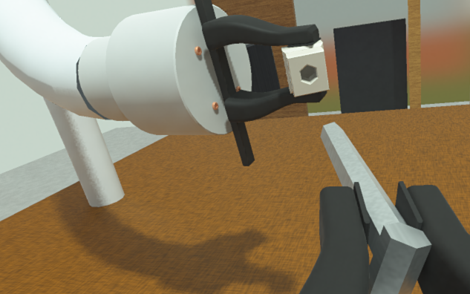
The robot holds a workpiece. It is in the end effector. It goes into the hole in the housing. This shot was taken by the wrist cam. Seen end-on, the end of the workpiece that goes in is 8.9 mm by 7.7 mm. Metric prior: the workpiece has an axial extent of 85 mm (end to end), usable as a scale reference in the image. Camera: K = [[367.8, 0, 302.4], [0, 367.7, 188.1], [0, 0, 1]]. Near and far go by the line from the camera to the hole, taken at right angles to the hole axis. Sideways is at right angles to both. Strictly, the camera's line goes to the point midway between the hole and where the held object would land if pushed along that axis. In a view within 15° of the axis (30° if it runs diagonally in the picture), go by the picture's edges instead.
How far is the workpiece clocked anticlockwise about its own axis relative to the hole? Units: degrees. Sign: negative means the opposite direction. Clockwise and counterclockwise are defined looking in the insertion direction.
-23.2
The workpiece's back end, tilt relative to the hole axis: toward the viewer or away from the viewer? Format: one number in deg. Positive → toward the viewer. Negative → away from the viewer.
6.4
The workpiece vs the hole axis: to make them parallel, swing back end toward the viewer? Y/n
no
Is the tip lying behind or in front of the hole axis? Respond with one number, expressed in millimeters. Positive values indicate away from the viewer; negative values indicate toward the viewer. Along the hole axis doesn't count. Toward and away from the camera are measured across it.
5.3
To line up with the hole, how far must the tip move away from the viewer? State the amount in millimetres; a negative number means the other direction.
-5.3
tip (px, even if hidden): [331, 132]
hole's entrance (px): [308, 74]
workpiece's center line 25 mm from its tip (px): [343, 154]
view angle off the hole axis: 15.3 deg
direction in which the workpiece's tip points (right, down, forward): [-0.08, -0.41, 0.91]
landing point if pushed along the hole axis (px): [310, 84]
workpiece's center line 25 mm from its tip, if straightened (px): [344, 162]
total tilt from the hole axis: 6.6 deg
